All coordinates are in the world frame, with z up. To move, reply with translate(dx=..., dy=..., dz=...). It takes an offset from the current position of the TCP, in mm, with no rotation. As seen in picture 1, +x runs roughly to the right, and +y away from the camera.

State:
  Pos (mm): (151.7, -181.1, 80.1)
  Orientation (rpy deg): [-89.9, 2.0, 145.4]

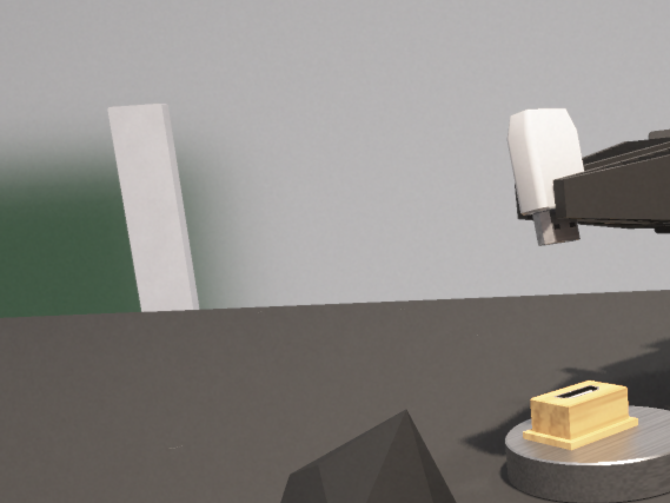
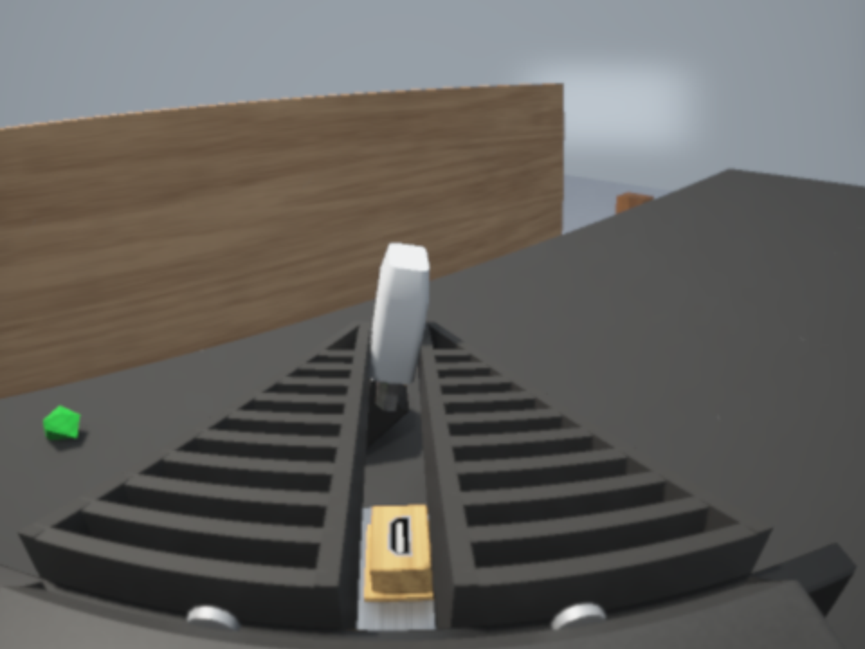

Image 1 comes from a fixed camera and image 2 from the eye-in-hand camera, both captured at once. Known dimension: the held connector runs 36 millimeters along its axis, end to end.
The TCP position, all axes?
(151.7, -181.1, 80.1)
